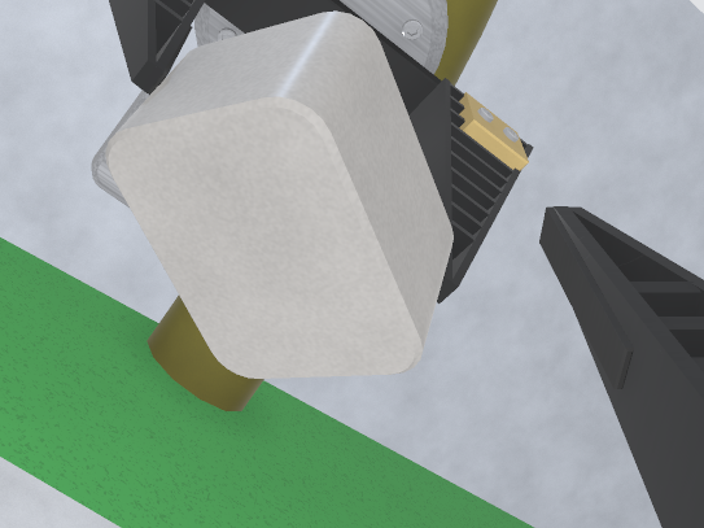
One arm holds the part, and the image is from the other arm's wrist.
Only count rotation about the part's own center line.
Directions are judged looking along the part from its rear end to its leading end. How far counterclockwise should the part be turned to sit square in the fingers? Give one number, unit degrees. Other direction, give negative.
-28.8
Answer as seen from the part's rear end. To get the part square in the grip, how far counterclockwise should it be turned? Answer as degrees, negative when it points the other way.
-28.8
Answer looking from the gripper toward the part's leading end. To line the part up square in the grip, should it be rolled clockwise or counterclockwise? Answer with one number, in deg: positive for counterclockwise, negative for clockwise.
-28.8
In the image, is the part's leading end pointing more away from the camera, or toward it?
Toward
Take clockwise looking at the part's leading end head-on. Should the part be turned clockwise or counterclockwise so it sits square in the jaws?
Counterclockwise
